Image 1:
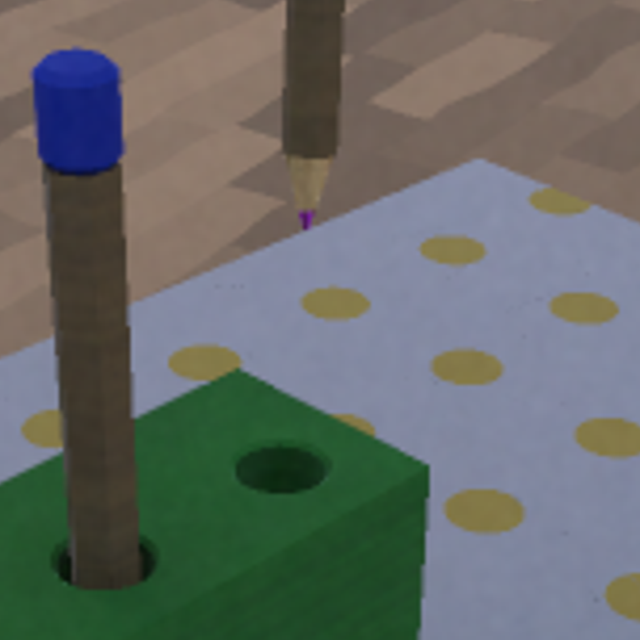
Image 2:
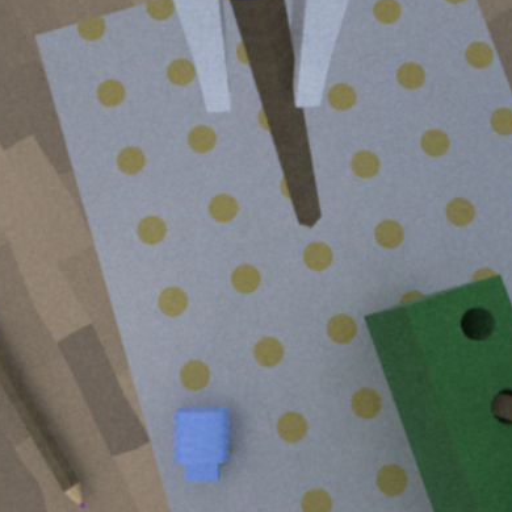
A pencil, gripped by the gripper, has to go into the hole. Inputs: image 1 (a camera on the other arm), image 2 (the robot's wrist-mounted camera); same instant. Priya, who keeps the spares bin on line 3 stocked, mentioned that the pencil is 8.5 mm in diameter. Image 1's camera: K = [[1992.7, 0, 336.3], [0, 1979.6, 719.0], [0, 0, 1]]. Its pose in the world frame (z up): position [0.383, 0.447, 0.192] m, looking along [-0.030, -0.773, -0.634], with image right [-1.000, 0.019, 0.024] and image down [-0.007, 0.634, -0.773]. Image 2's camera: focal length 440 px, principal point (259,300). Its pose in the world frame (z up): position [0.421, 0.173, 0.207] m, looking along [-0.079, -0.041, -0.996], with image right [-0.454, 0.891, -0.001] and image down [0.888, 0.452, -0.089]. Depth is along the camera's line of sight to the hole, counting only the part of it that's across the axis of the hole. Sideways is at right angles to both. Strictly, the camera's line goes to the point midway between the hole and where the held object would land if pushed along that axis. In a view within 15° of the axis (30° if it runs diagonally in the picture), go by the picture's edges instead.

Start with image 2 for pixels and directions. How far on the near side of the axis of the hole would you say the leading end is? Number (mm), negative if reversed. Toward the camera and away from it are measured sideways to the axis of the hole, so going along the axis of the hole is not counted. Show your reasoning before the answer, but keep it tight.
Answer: Image 2: leading end at (311,227), hole at (478,323)
Image 1: leading end at (306,228), hole at (280,465)
Let g be the gap along the axis, d the offset away from image 2's camera, and s the offset downward in image 2
s ≈ -53.3 mm
In image 2 it looks -47.1 mm out along the axis: 0.45 g + 0.83 d + 0.33 s = -47.1
In image 1 it looks 35.2 mm out along the axis: 0.85 g - 0.32 d - 0.42 s = 35.2
Solving: g = 1.4 mm, d = -36.3 mm
So: 36.3

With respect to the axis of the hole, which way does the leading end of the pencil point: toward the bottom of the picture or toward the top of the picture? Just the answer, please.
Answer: down

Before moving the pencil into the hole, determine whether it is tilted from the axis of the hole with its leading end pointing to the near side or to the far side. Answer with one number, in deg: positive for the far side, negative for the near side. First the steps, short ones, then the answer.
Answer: Leading end at (311,227)
50 mm back along its center line: (291,145)
If it were straight, that would be at (337,171)
The difference has a component of 26.8 px to the near side
At about 4.35 px/mm, that's 26.8 / 4.35 = 6.2 mm
Its back end leans asin(6.2 / 50) = 7° that way, so its leading end points to the far side
So: 7
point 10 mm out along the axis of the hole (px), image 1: (281,395)
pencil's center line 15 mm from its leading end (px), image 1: (310,125)
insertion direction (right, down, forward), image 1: [-0.02, 0.77, 0.63]
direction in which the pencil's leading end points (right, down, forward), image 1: [-0.05, 0.90, 0.43]
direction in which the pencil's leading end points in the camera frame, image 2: [0.20, 0.22, 0.95]
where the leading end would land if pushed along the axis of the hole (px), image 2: (310,228)
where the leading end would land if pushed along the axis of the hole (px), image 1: (305,236)
